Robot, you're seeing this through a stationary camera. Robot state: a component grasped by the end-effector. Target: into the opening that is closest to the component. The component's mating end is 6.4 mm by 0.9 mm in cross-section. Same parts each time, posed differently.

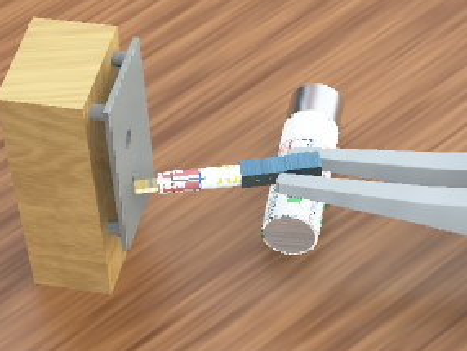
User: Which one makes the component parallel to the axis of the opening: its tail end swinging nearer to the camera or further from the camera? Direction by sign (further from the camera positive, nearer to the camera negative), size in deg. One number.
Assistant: -13
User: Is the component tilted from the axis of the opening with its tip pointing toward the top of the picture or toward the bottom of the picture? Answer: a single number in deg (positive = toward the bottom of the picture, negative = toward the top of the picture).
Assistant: 14
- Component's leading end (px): [134, 186]
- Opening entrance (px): [133, 178]
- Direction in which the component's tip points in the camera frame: [-0.99, 0.10, 0.05]

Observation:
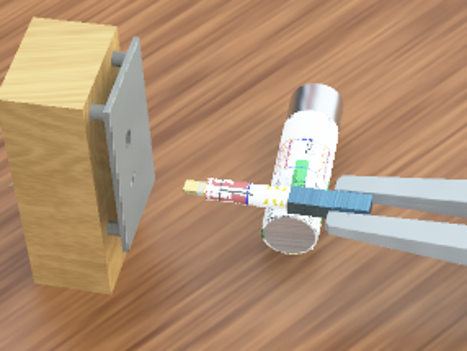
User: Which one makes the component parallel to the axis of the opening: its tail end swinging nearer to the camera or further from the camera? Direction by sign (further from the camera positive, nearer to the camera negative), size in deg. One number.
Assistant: 0
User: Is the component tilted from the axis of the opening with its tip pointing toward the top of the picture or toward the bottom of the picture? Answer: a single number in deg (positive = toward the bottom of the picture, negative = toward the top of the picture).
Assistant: 0
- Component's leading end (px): [184, 185]
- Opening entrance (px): [133, 178]
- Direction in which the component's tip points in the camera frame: [-0.96, -0.17, 0.23]

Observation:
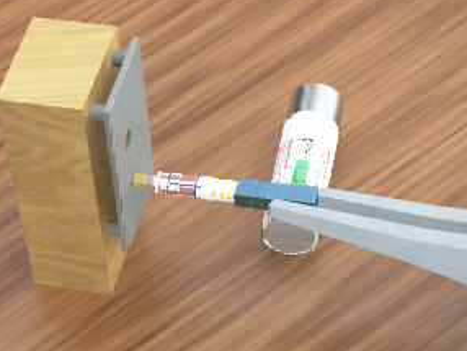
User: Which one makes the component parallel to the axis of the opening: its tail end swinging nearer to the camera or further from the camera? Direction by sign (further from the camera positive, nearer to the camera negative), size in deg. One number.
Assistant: 0
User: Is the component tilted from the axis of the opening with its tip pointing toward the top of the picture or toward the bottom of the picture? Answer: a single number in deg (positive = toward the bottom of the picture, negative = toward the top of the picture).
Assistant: 0
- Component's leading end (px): [133, 178]
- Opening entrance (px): [133, 178]
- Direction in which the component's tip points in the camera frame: [-0.96, -0.17, 0.23]

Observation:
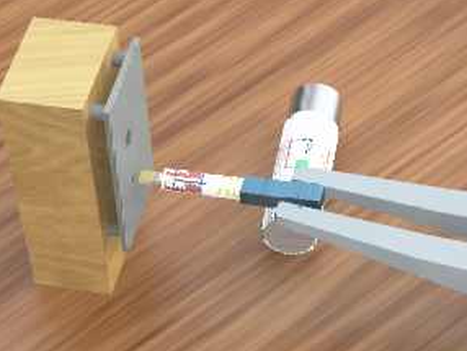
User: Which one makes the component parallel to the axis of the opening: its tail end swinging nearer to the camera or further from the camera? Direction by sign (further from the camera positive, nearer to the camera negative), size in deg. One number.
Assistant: 3
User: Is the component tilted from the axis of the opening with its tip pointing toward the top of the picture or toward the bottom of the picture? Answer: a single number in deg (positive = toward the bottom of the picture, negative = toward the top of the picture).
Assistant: 0
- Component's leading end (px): [140, 175]
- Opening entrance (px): [133, 178]
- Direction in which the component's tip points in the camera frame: [-0.95, -0.18, 0.27]

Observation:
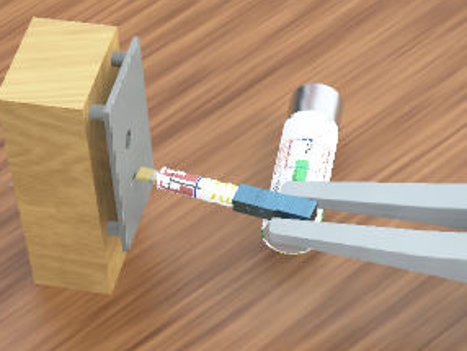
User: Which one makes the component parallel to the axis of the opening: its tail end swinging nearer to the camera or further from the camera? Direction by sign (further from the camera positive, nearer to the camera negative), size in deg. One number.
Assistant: 6
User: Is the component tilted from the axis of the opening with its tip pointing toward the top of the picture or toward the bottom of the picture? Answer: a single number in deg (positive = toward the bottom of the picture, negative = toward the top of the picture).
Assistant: -6
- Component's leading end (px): [138, 172]
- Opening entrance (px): [133, 178]
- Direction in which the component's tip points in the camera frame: [-0.91, -0.29, 0.30]
